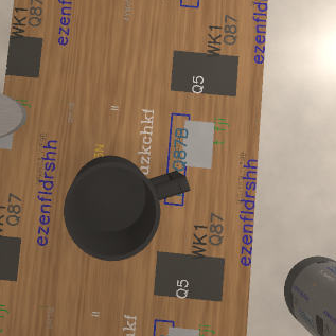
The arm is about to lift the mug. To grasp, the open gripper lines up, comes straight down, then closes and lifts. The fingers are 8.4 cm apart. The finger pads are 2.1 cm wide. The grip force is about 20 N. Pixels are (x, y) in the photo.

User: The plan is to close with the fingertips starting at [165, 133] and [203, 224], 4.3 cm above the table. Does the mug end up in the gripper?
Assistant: Yes.
